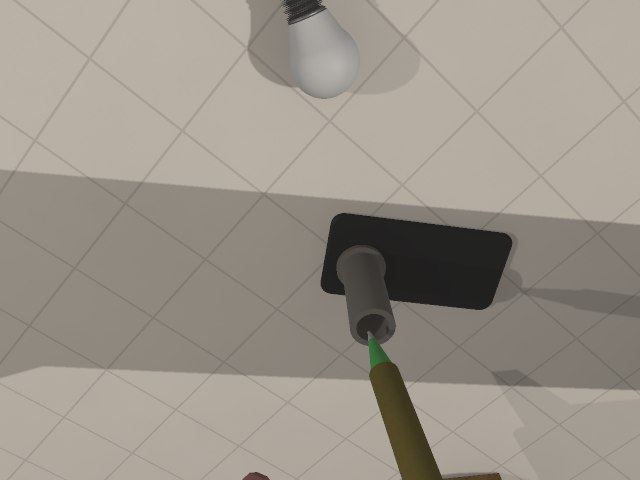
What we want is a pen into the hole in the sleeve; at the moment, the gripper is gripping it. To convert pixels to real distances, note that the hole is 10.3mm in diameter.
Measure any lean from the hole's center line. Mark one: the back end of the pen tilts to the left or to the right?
right
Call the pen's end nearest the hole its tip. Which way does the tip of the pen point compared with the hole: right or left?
Left
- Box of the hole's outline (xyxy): [356, 313, 389, 341]
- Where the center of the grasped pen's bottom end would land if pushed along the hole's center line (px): (368, 329)
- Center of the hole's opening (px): (372, 327)
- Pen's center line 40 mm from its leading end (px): (404, 430)
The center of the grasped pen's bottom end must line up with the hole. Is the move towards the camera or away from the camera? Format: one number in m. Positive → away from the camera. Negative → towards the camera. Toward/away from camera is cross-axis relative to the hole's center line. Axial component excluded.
0.000
